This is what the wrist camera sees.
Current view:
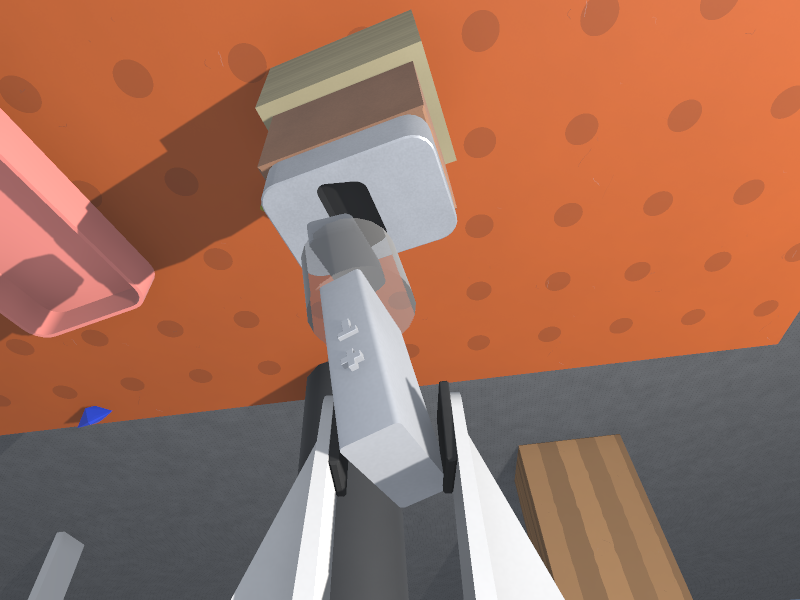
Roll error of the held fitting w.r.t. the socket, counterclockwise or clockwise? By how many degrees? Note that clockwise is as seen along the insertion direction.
Counterclockwise, 4 degrees

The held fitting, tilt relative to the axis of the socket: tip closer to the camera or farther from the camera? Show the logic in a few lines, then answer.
Tip at x=347, y=247
50 mm back along its center line: x=375, y=366
If it were straight, that would be at x=343, y=378
The difference has a component of 10.2 px closer to the camera
At about 2.73 px/mm, that's 10.2 / 2.73 = 3.7 mm
Its rear end leans asin(3.7 / 50) = 4° that way, so its tip points farther from the camera
=> Farther

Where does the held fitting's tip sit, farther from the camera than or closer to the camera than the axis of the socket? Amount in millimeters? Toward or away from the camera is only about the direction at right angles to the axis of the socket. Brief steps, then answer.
Tip at x=347, y=247, socket at x=355, y=216
Gap along the axis ≈ 25.0 mm
Pushed straight in, it lands at x=348, y=203
Its miss has a component of 13.6 px closer to the camera
Scale that way ≈ 2.46 px/mm
Offset = 13.6 / 2.46 = 5.5 mm
=> Closer, 5.5 mm
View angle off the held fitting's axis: 34 degrees
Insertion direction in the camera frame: [-0.06, -0.69, 0.72]
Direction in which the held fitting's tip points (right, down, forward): [-0.21, -0.62, 0.75]
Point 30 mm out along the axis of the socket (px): x=354, y=271
